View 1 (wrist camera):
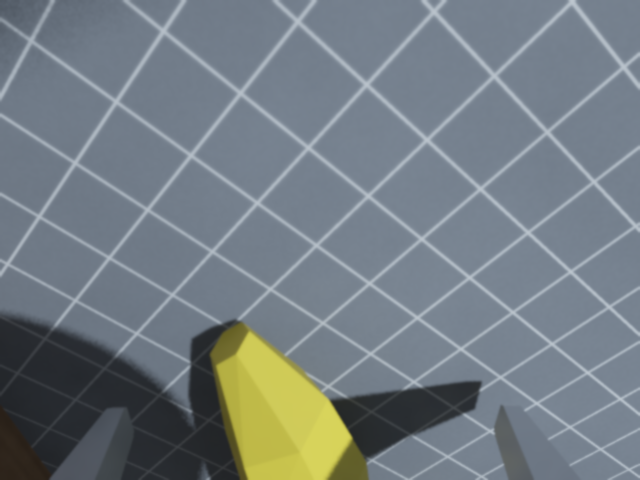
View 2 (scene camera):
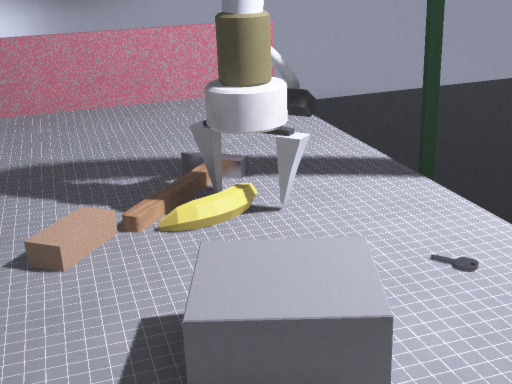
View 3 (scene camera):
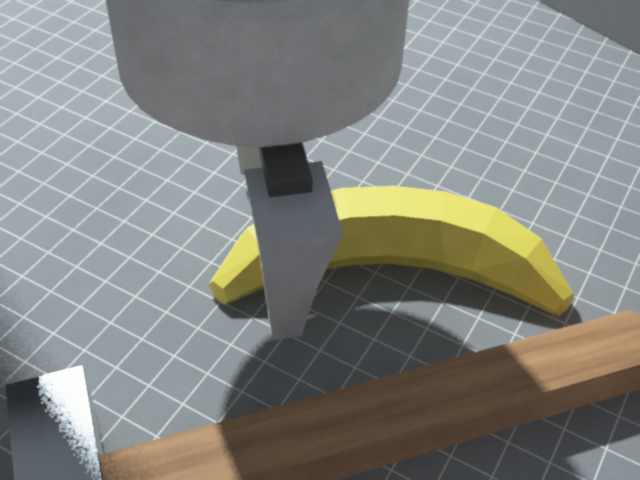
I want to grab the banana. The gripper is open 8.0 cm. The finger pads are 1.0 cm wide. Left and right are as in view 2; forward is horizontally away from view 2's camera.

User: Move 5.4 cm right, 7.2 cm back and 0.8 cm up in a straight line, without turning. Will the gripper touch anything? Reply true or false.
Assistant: true
